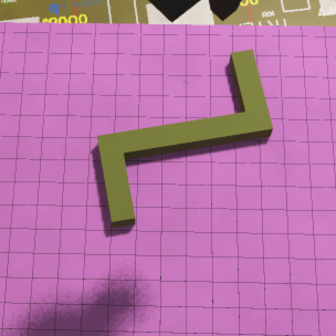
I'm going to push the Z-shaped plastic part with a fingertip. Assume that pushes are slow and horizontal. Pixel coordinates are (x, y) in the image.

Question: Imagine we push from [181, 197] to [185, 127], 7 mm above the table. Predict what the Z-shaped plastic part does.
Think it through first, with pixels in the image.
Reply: In the image, it goes mostly up.
The center of mass is at [184, 136].
The push's line passes through the center of mass.
Pushing up, through the center of mass, slides it with almost no turn.
Answer: It slides along with almost no turn.
